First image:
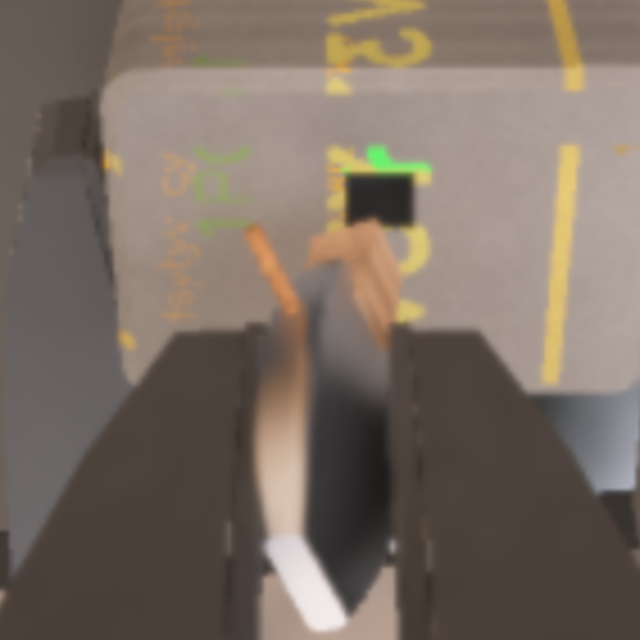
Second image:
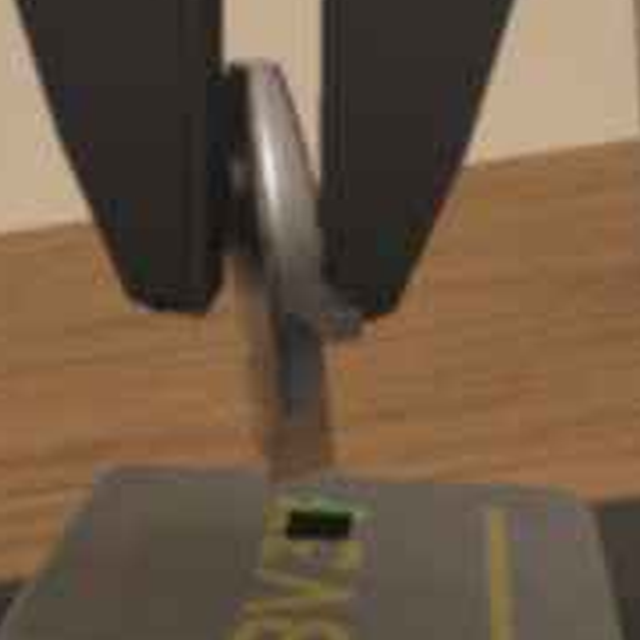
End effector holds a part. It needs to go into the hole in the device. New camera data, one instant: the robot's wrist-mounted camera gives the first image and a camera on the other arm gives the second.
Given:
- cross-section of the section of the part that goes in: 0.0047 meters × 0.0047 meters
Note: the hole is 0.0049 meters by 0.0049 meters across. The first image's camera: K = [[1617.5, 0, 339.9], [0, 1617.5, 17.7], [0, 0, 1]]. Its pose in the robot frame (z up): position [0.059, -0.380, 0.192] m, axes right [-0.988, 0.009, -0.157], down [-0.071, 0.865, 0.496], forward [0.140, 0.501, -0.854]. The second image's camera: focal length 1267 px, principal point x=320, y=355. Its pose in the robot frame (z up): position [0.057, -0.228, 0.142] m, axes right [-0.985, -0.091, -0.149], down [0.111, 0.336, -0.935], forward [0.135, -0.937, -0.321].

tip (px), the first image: x=357, y=253
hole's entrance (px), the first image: x=380, y=200
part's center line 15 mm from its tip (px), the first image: x=333, y=405
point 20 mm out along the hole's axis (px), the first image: x=391, y=399
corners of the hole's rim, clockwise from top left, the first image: x=345, y=172, x=416, y=171, x=414, y=228, x=345, y=229
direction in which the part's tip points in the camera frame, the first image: [0.10, -0.48, 0.87]
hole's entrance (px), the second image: x=318, y=525
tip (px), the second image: x=295, y=464
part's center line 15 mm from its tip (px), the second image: x=273, y=263
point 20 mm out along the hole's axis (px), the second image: x=323, y=264
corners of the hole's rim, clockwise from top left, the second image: x=289, y=508, x=354, y=512, x=349, y=542, x=281, y=538
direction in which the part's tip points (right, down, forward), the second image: [0.09, 0.95, 0.30]
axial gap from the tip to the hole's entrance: 5 mm
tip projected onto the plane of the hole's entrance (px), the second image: x=294, y=528
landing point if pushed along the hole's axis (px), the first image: x=356, y=208
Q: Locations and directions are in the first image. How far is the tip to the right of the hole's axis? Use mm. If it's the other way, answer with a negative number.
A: -2
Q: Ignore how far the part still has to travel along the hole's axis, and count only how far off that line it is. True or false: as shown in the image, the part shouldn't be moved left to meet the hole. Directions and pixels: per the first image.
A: True
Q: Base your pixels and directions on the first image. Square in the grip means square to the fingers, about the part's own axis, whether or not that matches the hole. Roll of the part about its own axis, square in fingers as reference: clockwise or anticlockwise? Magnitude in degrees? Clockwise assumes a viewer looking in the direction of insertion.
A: 22° anticlockwise
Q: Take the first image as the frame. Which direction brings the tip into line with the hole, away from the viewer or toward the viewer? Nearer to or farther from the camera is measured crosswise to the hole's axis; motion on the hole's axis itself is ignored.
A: toward
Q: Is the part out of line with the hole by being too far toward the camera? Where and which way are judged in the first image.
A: No
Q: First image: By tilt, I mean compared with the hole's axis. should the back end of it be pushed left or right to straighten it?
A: right
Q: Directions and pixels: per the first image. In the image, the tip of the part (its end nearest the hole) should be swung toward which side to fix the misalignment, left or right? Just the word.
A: left
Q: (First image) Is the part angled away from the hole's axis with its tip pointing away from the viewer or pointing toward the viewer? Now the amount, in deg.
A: 1° away
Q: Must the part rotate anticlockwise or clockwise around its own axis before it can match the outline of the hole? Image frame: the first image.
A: clockwise
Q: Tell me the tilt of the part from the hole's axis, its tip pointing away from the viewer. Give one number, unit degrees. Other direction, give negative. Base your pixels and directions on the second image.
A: -2
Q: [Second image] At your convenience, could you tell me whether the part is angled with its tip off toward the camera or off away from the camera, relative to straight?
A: Toward
